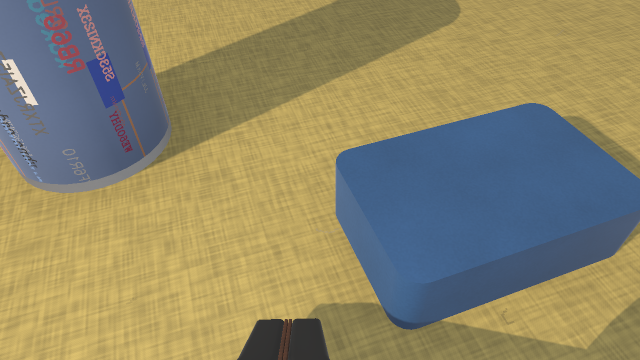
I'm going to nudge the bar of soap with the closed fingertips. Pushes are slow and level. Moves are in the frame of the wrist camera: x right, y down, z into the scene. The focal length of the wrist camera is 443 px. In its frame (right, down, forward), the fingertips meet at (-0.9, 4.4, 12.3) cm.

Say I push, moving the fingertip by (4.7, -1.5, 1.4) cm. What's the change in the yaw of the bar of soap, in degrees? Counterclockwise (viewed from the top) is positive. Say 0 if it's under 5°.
13
